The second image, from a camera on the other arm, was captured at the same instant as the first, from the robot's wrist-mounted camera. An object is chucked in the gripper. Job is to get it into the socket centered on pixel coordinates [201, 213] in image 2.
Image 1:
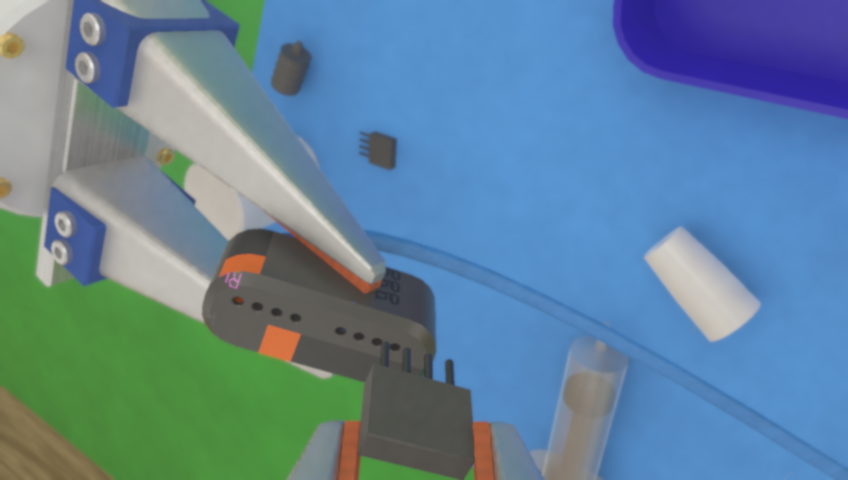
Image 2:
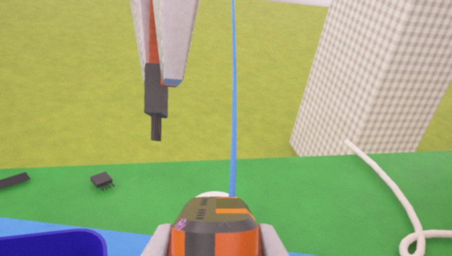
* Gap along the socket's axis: 1.63 cm
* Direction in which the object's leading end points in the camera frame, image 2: [-0.01, 1.00, -0.06]
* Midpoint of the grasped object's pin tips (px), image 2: (156, 140)
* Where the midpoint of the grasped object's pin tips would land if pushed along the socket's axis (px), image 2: (155, 199)
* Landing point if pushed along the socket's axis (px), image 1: (418, 290)
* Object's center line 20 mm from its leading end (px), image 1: (416, 456)
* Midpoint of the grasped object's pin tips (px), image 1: (417, 353)
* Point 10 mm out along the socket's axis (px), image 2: (201, 167)
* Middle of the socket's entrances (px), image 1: (266, 310)
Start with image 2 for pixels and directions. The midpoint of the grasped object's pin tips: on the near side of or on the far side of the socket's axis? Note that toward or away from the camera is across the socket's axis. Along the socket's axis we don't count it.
Far side
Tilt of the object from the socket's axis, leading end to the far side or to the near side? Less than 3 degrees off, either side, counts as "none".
none
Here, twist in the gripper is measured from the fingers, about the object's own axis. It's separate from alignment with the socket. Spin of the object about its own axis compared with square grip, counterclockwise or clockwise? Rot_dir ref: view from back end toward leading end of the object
Clockwise
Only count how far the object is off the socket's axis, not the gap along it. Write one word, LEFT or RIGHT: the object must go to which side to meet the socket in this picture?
RIGHT
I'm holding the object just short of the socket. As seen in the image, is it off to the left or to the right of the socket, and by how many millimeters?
To the left, 11.2 mm
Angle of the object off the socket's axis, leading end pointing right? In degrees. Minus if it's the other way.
0
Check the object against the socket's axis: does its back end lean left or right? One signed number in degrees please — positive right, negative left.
0
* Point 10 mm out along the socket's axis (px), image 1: (255, 347)
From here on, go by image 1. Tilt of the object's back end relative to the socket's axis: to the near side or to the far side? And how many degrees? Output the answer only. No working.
0 degrees
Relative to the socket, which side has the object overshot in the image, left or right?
Right
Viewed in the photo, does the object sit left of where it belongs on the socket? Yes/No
No
